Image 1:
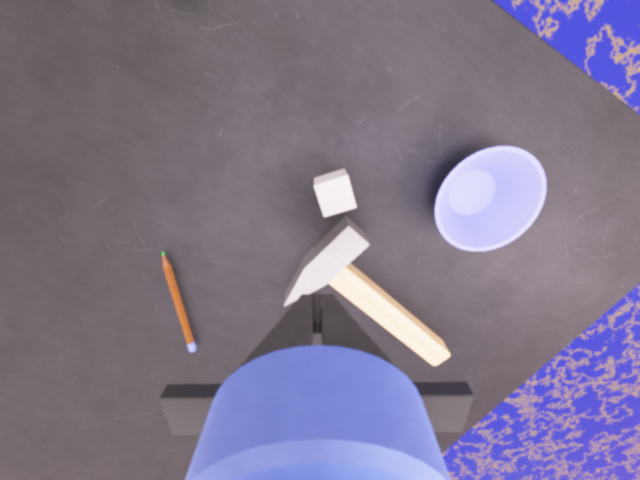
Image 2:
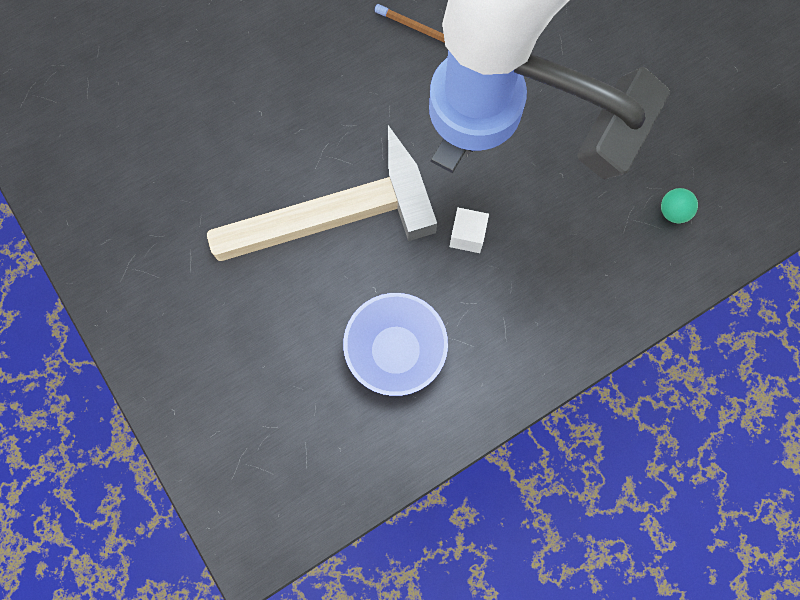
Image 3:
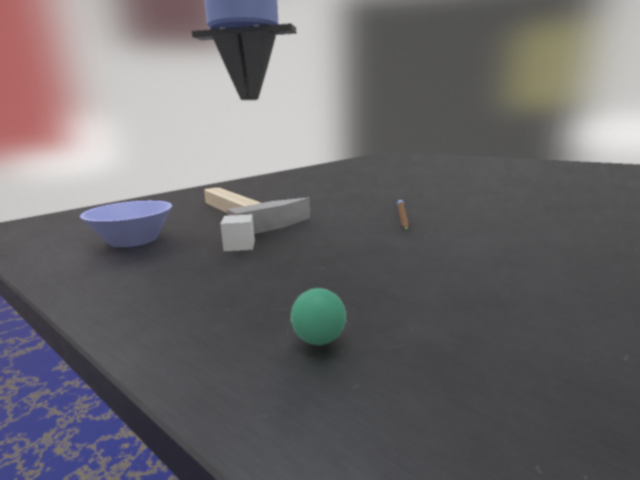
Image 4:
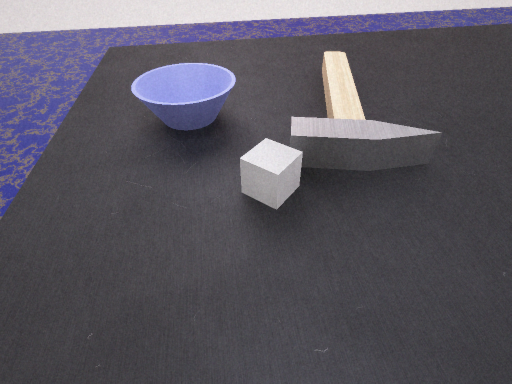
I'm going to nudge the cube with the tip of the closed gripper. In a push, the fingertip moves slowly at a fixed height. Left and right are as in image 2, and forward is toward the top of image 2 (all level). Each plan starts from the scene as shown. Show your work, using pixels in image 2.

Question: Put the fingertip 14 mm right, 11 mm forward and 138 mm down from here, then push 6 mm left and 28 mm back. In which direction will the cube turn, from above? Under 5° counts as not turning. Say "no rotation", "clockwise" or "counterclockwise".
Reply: Center of mass: [468, 230]
Path: [470, 196] to [465, 223]
Looking along the push, its line passes 5 mm right of the center of mass.
Pushing on the right turns it counterclockwise.
Answer: counterclockwise

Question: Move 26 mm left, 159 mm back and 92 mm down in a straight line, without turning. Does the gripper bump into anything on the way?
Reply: Path of the gripper's tip: [468, 147] to [434, 360]
Height above the table: 149 mm to 57 mm
Nothing is in the way.
Answer: No.

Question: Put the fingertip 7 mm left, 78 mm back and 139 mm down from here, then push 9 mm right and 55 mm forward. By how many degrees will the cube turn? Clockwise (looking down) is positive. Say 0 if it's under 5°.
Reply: Center of mass: [468, 230]
Path: [451, 284] to [459, 230]
Looking along the push, its line passes 9 mm left of the center of mass.
Pushing on the left turns it clockwise.
Answer: 38
